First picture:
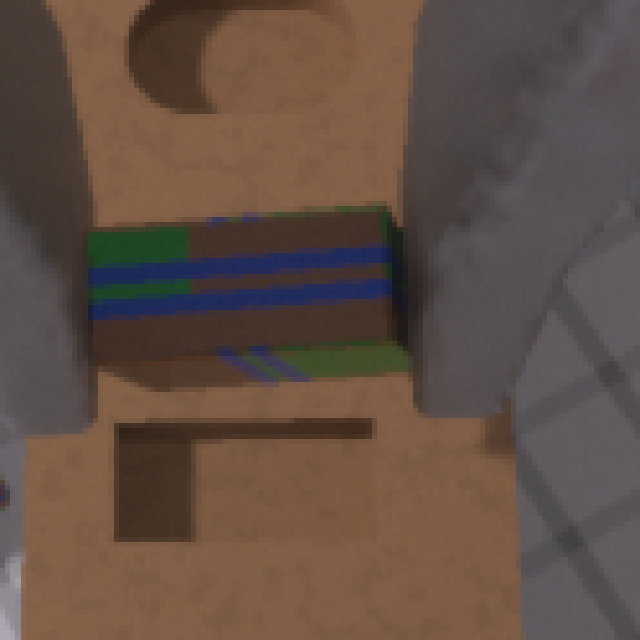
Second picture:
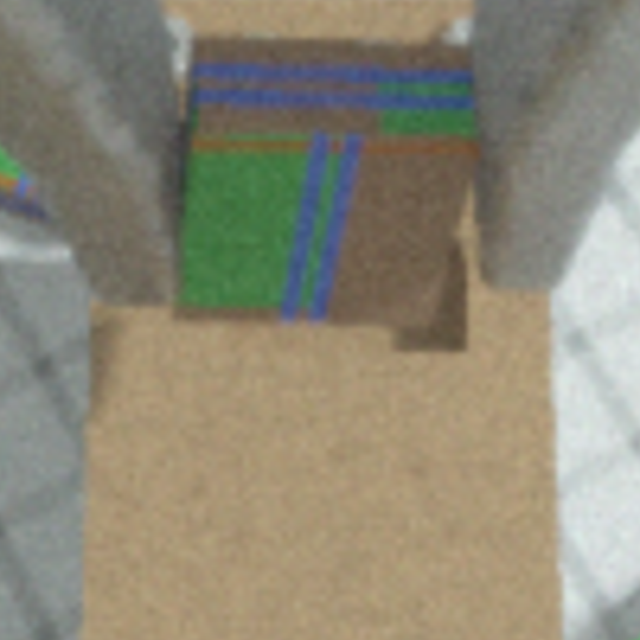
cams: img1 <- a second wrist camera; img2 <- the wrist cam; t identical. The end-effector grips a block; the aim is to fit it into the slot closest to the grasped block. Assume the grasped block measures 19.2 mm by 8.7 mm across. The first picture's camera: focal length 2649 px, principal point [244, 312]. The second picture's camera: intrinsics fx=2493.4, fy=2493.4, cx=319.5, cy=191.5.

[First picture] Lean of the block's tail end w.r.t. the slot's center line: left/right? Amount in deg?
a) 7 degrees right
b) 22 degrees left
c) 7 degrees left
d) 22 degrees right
c

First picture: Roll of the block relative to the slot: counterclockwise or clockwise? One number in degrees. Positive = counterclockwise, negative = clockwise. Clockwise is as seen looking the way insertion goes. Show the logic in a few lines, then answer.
Across its bottom, its midline runs from [281, 266] to [288, 376]
Matched to the slot, that would run from [283, 266] to [286, 376]
So it's rolled about 2° counterclockwise
Answer: +2

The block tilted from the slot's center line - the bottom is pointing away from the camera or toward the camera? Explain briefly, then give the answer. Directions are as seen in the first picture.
Bottom at [284, 321]
20 mm back along its center line: [244, 290]
If it were straight, that would be at [275, 213]
The difference has a component of 69.2 px toward the camera
At about 14.64 px/mm, that's 69.2 / 14.64 = 4.7 mm
Its tail end leans asin(4.7 / 20) = 14° that way, so its bottom points away from the camera
Answer: Away

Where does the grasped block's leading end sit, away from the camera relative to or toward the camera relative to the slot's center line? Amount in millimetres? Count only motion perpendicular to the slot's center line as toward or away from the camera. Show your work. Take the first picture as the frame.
The first picture: bottom at [284, 321], slot at [244, 480]
The second picture: bottom at [299, 277], slot at [344, 296]
Let g be the gap along the axis, d the offset away from the first picture's camera, and s the offset to the right in the first picture
s ≈ 4.4 mm
In the first picture it looks 10.6 mm out along the axis: 0.29 g + 0.96 d - 0.03 s = 10.6
In the second picture it looks 1.2 mm out along the axis: 0.31 g - 0.94 d - 0.16 s = 1.2
Solving: g = 20.9 mm, d = 4.9 mm
Answer: Away, 4.9 mm
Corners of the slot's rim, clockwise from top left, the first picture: [114, 422], [373, 417], [375, 538], [113, 542]
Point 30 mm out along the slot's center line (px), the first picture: [224, 350]
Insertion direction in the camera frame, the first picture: [0.04, 0.35, 0.94]
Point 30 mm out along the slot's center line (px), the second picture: [352, 167]
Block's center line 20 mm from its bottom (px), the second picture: [329, 118]
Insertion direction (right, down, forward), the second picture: [-0.01, 0.35, 0.94]
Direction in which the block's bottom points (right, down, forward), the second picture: [-0.11, 0.57, 0.82]
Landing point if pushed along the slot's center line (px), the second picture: [298, 358]
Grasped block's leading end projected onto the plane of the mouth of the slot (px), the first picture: [292, 414]

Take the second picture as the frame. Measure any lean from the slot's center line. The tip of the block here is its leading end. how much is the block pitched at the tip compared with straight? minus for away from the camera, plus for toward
+15°

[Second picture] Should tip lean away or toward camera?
away
